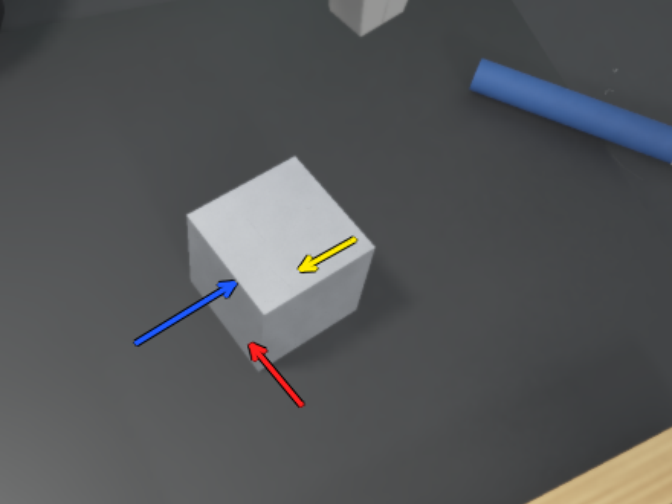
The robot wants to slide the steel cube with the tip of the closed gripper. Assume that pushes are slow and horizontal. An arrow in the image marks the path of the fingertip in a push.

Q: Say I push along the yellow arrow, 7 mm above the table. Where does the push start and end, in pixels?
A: From [354, 239] to [301, 269]

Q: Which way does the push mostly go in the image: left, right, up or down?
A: left

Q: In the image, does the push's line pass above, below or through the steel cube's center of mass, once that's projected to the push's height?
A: Through it

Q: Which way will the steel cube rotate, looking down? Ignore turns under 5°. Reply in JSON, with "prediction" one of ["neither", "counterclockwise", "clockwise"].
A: {"prediction": "neither"}
